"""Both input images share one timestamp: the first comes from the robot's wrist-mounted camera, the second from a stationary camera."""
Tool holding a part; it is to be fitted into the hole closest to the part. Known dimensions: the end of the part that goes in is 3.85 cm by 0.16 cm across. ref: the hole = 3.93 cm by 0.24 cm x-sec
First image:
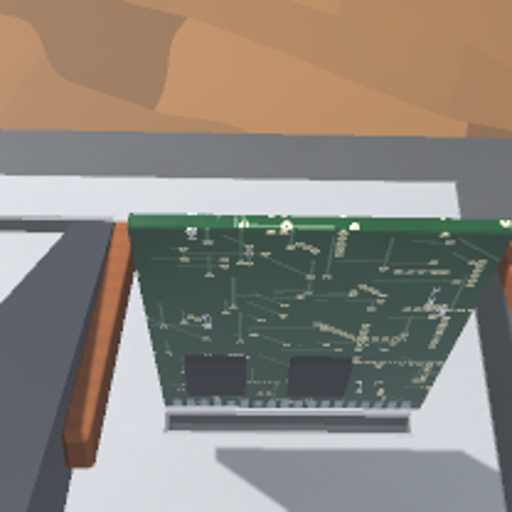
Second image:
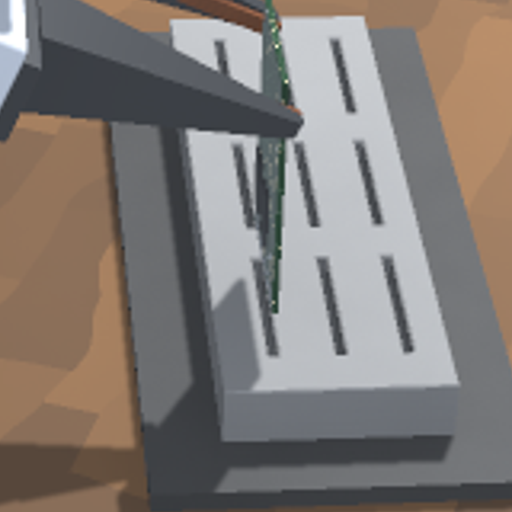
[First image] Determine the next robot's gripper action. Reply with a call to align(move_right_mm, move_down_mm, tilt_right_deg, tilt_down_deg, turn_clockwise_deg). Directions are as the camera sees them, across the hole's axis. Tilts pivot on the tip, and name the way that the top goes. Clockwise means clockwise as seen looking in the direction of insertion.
align(0.1, -0.2, 0, 0, 0)
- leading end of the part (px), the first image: [292, 402]
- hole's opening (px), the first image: [289, 422]
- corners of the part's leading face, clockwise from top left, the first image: [166, 395], [417, 397], [418, 409], [165, 407]
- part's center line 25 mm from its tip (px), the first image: [301, 347]
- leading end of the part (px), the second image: [266, 265]
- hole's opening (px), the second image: [264, 306]
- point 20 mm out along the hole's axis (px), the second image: [268, 237]
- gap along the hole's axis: 12 mm
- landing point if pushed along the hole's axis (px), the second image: [264, 305]
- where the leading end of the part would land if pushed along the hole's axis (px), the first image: [289, 423]
